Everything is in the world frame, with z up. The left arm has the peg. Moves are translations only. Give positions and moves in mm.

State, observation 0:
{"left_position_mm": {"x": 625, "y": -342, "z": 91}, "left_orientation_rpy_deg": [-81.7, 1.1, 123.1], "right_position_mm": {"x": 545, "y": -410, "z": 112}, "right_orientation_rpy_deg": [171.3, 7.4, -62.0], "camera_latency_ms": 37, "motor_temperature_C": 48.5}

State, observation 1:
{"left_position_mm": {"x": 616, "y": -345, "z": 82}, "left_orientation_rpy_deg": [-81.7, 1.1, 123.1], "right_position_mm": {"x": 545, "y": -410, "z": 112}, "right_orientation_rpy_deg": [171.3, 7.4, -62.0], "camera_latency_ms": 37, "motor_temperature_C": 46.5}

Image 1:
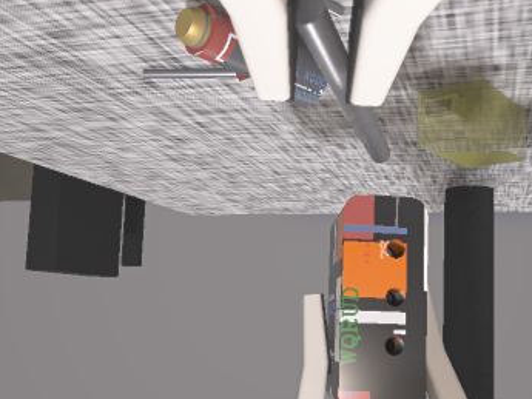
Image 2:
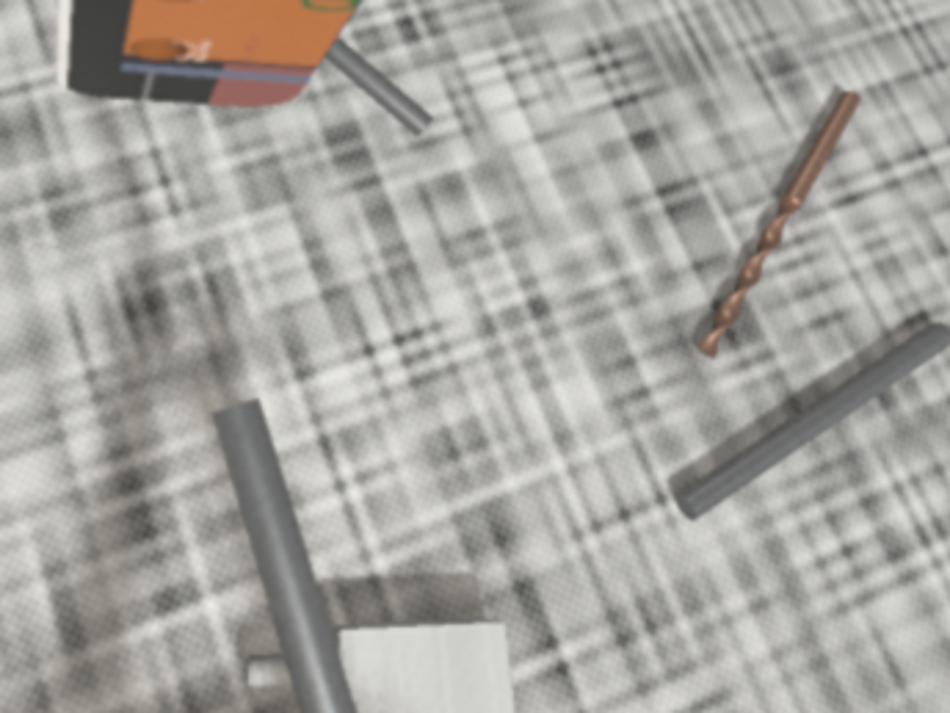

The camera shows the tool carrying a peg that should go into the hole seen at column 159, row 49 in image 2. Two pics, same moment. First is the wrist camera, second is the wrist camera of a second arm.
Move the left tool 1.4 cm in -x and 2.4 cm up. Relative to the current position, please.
{"x": -14, "y": 0, "z": 24}
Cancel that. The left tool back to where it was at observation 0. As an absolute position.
{"x": 625, "y": -342, "z": 91}
